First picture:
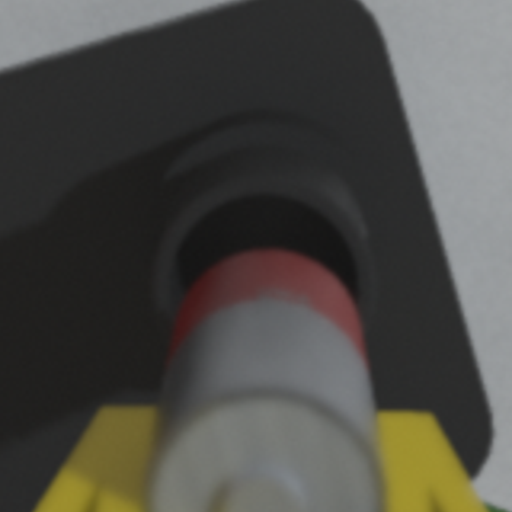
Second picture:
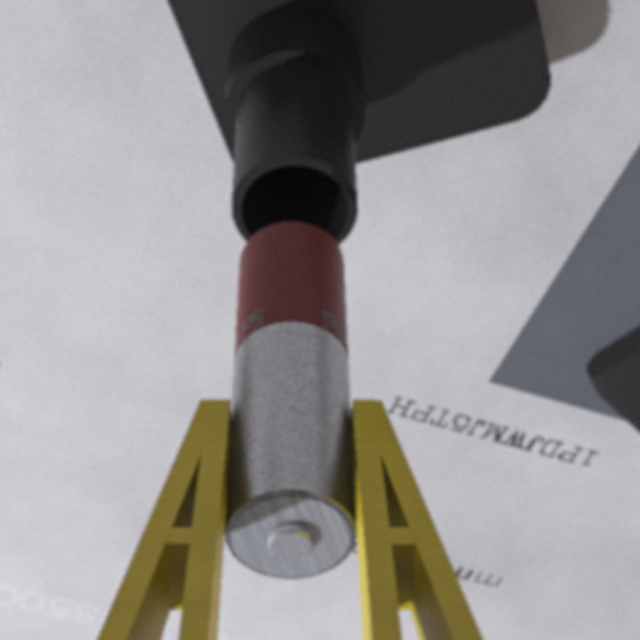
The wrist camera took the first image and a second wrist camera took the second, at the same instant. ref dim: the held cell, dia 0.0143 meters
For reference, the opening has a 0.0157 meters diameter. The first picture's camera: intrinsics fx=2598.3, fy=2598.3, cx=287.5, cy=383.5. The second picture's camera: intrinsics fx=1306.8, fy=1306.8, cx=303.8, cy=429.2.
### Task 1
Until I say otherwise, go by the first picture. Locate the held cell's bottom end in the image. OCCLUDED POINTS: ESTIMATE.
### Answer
[267, 341]

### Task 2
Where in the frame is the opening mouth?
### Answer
[264, 288]

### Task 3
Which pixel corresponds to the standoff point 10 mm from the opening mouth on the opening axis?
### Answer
[263, 308]

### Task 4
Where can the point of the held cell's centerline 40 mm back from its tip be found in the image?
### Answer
[265, 467]

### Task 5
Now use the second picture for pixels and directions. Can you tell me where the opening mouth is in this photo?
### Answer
[294, 211]

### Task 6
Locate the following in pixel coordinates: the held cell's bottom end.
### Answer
[291, 264]

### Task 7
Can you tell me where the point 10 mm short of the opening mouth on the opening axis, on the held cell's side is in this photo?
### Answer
[294, 252]

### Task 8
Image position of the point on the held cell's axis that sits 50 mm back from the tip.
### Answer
[290, 538]

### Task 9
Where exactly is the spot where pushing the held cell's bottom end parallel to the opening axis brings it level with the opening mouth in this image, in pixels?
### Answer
[292, 200]

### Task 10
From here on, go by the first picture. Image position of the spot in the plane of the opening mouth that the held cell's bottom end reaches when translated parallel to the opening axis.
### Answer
[268, 310]

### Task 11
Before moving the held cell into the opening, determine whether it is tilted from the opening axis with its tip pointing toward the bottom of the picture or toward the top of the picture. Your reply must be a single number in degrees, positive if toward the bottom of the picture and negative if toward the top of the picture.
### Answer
-1

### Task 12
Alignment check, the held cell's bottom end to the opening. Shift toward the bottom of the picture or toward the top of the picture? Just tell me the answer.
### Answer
Up
